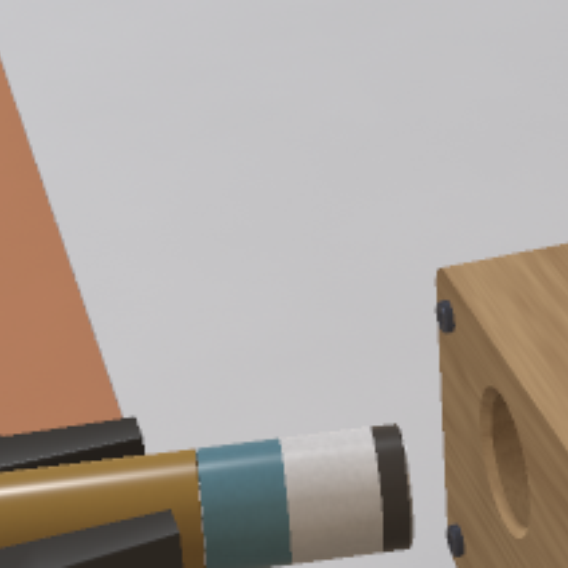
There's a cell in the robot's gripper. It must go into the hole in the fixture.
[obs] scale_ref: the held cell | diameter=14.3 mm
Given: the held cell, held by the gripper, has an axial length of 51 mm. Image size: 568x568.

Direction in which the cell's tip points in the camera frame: [0.98, -0.08, 0.16]
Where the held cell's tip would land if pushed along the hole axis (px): (505, 463)
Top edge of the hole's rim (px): (490, 395)

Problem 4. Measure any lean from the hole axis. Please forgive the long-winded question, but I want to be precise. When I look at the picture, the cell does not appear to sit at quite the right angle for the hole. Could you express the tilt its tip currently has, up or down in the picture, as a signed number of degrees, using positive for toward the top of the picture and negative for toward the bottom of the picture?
-5°
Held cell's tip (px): (405, 485)
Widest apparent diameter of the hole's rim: 136 px
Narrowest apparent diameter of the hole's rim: 35 px
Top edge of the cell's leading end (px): (398, 423)

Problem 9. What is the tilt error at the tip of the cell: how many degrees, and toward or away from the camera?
8° toward the camera
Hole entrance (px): (504, 462)
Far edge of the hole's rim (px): (487, 465)
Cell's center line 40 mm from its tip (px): (59, 530)
